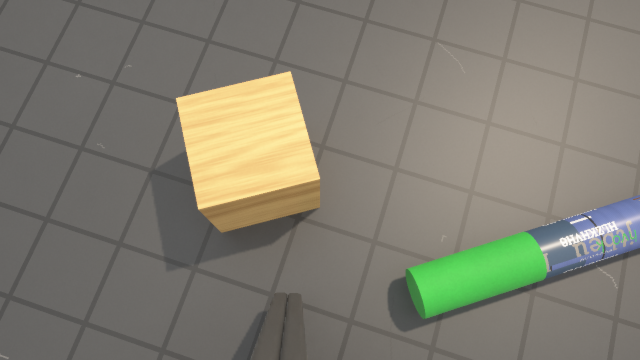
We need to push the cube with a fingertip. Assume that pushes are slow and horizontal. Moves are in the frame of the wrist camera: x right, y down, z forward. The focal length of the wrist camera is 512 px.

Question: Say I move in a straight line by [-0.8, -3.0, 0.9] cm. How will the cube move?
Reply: It slides along with almost no turn.

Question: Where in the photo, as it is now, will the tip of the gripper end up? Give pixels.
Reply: [266, 200]

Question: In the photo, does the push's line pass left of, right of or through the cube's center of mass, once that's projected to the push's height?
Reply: Through it
